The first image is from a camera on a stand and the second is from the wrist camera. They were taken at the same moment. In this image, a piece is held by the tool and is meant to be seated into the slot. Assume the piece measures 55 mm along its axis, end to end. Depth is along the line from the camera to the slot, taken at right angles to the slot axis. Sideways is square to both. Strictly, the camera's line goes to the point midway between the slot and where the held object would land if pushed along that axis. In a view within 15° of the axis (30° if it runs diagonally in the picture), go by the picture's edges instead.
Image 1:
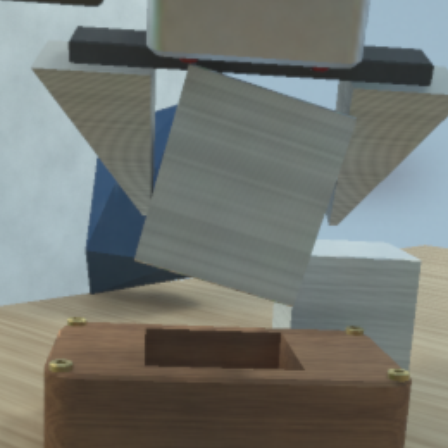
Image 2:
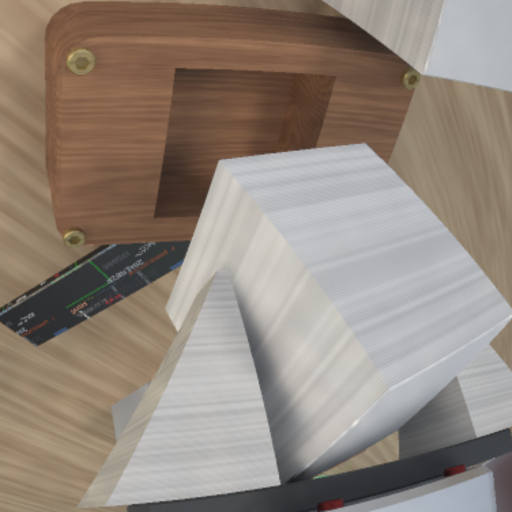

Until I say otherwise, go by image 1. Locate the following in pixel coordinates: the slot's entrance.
(219, 347)
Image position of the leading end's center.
(214, 267)
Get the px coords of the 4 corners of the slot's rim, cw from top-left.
(145, 328), (281, 332), (305, 370), (144, 366)
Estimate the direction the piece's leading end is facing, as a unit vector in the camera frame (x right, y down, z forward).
[-0.30, 0.91, 0.27]
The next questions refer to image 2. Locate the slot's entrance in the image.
(244, 148)
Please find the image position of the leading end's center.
(266, 226)
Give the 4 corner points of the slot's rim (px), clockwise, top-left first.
(175, 68), (336, 76), (293, 213), (153, 218)
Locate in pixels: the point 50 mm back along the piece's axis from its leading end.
(384, 394)
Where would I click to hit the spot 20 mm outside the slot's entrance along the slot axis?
(273, 193)
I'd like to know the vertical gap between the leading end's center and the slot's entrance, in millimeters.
27 mm
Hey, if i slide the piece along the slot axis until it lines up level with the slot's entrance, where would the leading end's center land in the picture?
(230, 163)
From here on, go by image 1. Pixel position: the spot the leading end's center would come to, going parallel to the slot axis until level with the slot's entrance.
(209, 351)
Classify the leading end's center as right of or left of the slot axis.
Left
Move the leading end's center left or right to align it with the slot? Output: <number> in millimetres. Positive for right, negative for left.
+3
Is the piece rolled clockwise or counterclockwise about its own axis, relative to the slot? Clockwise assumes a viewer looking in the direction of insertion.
Clockwise
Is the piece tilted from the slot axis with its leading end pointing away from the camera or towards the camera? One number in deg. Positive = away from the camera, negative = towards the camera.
+3
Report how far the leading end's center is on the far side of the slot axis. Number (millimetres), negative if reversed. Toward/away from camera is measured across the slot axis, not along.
-5
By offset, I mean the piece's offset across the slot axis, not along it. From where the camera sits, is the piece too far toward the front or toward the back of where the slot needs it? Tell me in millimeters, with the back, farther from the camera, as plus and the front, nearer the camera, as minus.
-5 mm
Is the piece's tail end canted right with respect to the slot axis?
Yes
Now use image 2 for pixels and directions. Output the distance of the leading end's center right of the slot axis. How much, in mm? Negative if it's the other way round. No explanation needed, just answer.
-6
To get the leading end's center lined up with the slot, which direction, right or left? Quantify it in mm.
Right, 6 mm
